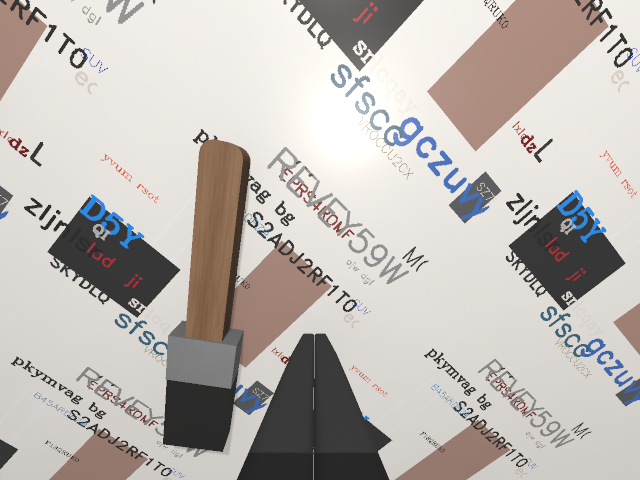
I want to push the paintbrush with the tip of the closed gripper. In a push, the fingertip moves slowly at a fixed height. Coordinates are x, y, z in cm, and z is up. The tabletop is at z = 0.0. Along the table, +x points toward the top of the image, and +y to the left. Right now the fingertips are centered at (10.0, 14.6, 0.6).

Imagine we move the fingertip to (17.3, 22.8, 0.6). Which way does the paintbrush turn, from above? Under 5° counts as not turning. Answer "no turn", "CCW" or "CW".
CCW

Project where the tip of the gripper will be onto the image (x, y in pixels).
(131, 208)

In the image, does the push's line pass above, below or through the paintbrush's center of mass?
Above it
